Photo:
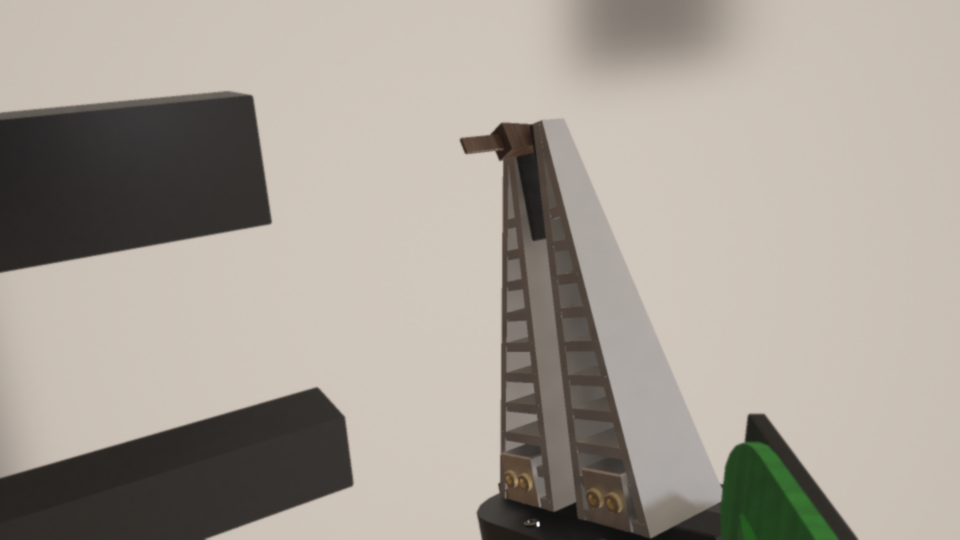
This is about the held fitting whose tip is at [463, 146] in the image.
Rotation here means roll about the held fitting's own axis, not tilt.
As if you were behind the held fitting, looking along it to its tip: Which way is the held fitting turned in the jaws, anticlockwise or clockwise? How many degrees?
clockwise, 17 degrees
